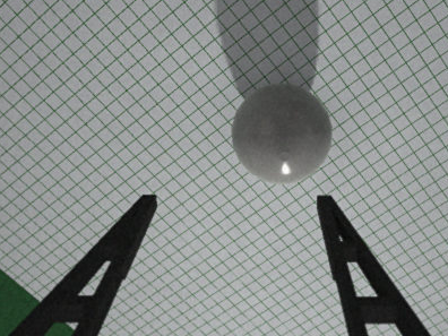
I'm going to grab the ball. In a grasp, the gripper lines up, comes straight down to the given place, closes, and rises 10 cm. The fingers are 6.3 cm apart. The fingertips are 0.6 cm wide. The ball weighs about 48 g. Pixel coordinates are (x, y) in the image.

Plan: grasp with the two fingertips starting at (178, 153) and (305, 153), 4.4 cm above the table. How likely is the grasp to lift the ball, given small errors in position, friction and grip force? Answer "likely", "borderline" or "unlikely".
unlikely
